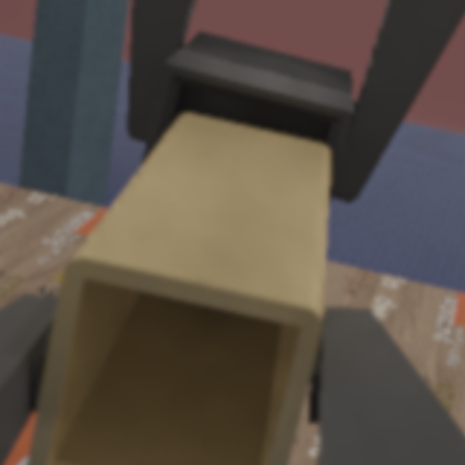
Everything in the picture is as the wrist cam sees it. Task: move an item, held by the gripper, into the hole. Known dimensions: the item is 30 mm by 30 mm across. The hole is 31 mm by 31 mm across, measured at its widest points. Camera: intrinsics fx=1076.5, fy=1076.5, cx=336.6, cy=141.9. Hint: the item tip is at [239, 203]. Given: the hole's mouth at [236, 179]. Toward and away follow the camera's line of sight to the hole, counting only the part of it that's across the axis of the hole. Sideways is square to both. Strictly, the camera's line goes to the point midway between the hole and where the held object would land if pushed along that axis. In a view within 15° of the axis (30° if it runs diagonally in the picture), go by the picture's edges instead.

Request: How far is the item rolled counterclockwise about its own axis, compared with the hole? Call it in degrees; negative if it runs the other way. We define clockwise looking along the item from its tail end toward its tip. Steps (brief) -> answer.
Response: Across its tip, its midline runs from [163, 185] to [315, 220]
Matched to the hole, that would run from [163, 183] to [314, 222]
So it's rolled about 1° counterclockwise
Final answer: +1
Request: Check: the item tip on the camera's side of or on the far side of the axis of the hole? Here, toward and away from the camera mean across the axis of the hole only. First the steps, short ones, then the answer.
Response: Tip at [239, 203], hole at [236, 179]
Gap along the axis ≈ 8.8 mm
Pushed straight in, it lands at [243, 191]
Its miss has a component of 8.9 px away from the camera
Scale that way ≈ 4.81 px/mm
Offset = 8.9 / 4.81 = 1.9 mm
Final answer: far side
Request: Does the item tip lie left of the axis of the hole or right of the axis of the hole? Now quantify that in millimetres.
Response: right, 2.1 mm
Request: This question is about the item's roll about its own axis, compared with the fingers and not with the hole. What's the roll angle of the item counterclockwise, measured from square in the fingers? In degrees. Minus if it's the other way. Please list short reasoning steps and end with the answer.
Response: Across its tip, its midline runs from [163, 185] to [315, 220]
Square in the fingers, that would run from [161, 199] to [317, 206]
So it's rolled about 11° clockwise
Final answer: -11
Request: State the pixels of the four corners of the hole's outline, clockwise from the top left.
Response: [178, 85], [331, 125], [292, 269], [144, 231]
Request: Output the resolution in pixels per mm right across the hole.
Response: 5.0
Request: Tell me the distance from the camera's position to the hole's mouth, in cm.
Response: 21.7 cm
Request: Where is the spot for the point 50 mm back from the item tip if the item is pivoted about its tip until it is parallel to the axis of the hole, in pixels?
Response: [207, 295]
